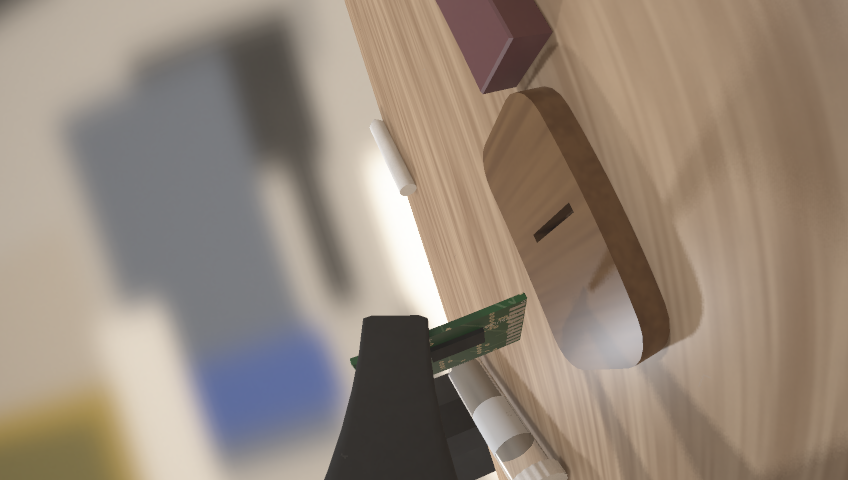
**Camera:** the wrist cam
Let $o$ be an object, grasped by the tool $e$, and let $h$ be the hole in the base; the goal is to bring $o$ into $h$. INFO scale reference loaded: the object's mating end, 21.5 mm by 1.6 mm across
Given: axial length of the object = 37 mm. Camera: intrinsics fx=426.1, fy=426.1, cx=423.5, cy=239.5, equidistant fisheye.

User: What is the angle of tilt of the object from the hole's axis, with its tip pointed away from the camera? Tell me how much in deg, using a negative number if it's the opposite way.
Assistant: -6
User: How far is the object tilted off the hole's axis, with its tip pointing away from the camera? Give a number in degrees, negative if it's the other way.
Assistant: -6
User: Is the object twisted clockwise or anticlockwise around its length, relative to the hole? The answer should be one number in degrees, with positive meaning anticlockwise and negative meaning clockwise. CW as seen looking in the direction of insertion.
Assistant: +23
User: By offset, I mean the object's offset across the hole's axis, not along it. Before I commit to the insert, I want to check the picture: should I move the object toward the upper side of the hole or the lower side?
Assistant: Move it toward the upper side in the picture.
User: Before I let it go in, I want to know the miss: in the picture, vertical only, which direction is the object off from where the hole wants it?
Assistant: Down
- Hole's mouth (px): [551, 224]
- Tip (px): [522, 318]
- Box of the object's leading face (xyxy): [517, 291, 527, 339]
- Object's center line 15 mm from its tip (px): [460, 343]
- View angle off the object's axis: 76 deg
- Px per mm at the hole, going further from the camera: 2.1
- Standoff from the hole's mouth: 13.6 mm
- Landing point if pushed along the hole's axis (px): [572, 296]
